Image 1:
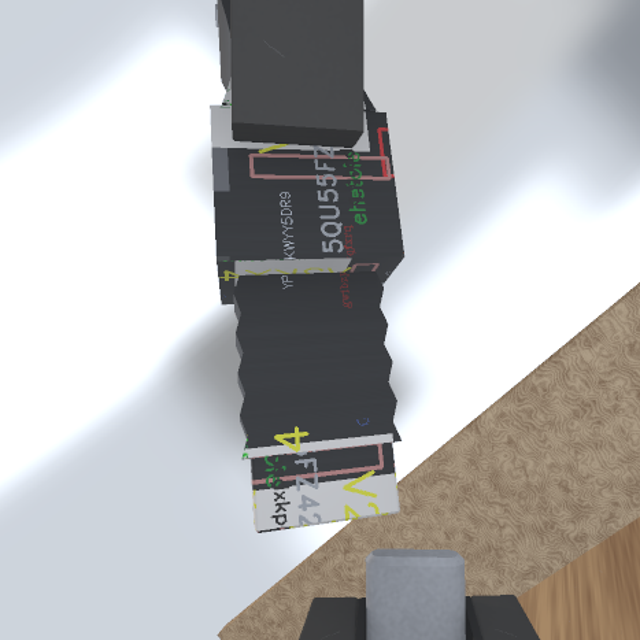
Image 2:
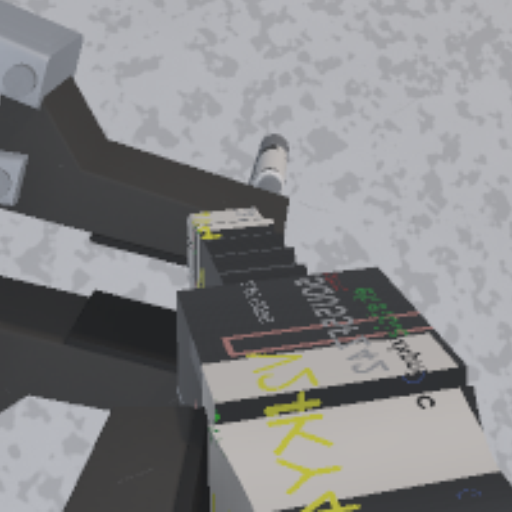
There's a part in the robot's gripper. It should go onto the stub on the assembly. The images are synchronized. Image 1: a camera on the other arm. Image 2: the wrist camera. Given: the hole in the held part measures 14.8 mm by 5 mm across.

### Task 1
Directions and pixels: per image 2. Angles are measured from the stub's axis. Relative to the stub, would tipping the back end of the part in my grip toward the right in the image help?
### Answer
No
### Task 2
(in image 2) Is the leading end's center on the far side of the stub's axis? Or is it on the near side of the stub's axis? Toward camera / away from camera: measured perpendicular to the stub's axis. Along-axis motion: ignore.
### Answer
Near side
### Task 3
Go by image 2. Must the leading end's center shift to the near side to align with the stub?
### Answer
No
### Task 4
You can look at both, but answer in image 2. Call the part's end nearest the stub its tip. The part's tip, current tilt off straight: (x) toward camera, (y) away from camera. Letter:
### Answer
y
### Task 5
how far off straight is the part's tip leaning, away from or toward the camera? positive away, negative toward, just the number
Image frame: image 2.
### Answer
+5°
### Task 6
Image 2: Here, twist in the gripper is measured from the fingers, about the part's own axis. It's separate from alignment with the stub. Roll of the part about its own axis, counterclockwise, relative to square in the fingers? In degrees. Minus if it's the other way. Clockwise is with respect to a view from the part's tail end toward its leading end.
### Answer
1
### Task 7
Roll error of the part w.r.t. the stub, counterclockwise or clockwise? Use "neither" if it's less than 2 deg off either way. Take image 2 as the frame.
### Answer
Counterclockwise
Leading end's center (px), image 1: (325, 520)
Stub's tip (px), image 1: (414, 553)
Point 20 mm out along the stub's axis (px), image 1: (412, 415)
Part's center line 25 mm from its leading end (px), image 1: (311, 342)
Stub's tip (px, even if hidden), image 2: (240, 357)
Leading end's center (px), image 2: (224, 283)
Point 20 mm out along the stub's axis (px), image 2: (229, 438)
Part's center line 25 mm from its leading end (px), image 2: (263, 366)
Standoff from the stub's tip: 6.7 mm
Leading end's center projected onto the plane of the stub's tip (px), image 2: (228, 263)
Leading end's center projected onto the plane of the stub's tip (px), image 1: (326, 568)
